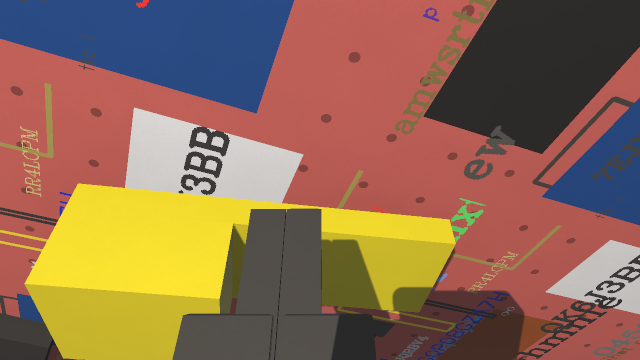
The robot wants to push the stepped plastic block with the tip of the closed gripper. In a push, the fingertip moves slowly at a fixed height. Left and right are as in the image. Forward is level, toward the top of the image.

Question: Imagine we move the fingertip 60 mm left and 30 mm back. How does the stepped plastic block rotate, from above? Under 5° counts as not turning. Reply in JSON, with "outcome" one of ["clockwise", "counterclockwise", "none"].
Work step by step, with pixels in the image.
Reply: The push goes from (288, 232) to (106, 291).
In the image, it goes mostly left.
The center of mass is at (207, 272). Projected to the push's height, it's at (196, 324).
The push's line passes above the center of mass.
Pushing left, above the center of mass, turns it counterclockwise.
Answer: {"outcome": "counterclockwise"}
